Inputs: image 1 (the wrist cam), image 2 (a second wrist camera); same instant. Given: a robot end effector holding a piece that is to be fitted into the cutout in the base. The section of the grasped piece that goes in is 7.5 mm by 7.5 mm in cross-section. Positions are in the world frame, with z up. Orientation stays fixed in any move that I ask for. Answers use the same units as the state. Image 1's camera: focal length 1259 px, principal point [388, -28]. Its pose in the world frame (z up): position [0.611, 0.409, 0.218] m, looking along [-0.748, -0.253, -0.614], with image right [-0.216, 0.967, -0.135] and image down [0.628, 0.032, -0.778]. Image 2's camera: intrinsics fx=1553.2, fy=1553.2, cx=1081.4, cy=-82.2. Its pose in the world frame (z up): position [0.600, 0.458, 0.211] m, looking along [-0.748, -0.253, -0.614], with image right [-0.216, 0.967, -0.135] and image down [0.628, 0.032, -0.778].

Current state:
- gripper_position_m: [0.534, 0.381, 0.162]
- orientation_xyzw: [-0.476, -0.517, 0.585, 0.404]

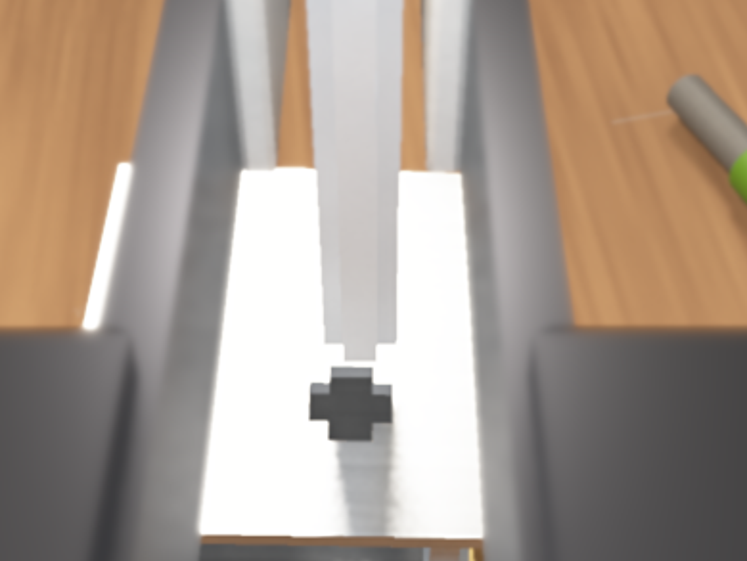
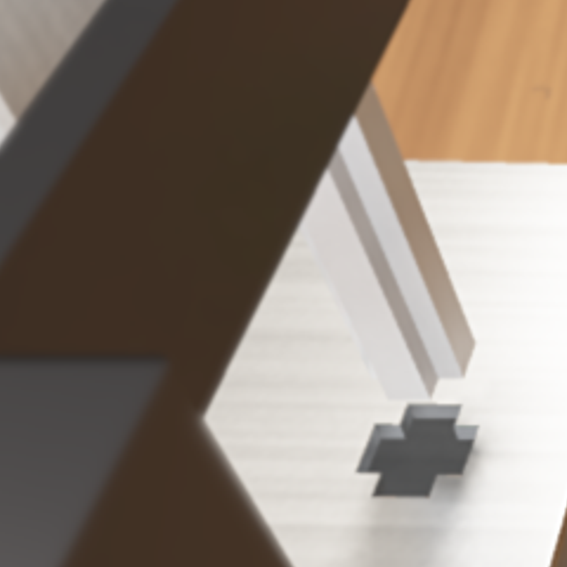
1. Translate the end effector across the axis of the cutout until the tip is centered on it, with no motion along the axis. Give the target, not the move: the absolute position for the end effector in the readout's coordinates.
[0.538, 0.381, 0.162]
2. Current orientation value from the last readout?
[-0.476, -0.517, 0.585, 0.404]
